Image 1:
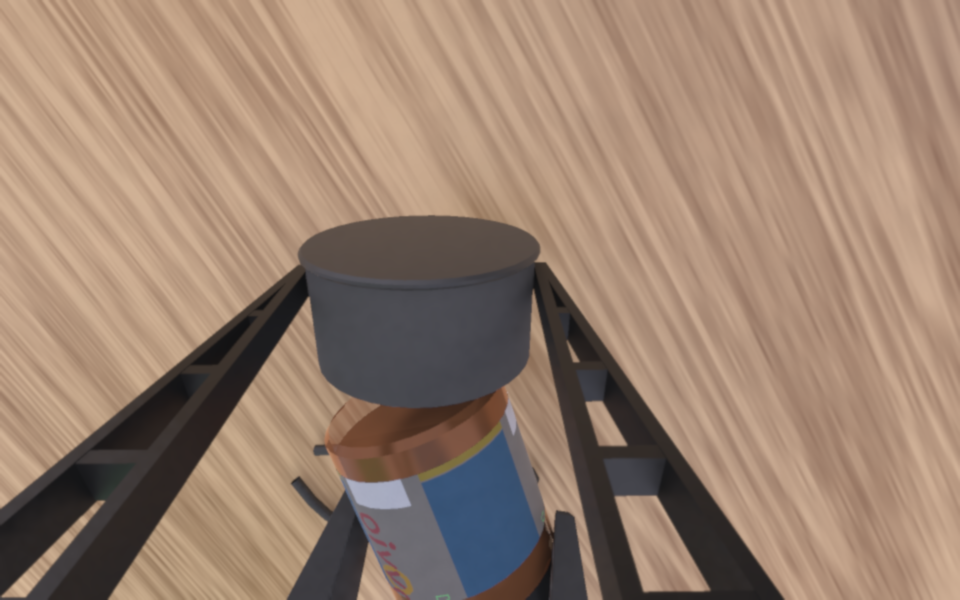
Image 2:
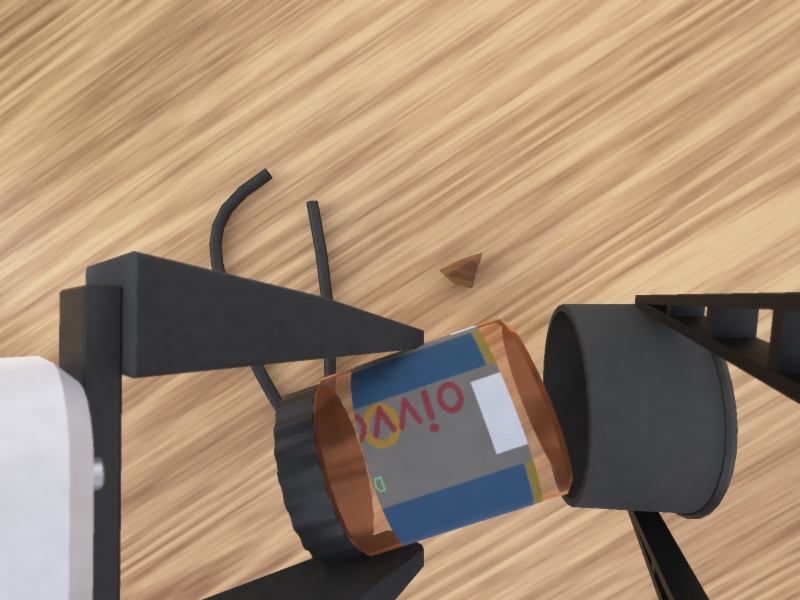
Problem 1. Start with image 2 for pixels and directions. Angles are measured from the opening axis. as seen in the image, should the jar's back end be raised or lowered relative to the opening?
it should be raised.

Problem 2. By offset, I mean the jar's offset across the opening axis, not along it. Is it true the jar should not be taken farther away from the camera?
No

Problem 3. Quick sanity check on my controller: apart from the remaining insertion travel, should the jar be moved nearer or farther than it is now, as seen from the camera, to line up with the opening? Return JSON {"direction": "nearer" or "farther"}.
{"direction": "farther"}
